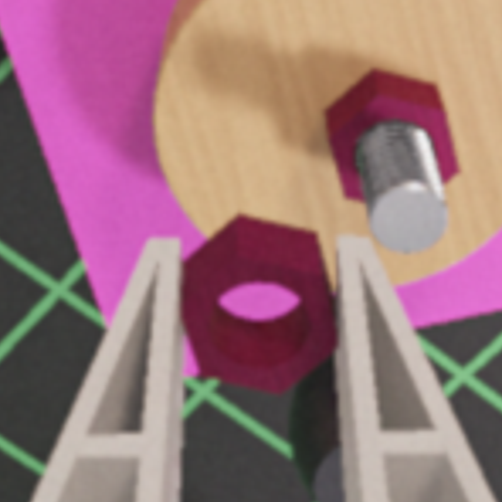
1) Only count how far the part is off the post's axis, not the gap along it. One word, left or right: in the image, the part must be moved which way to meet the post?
right
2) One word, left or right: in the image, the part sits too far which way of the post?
left
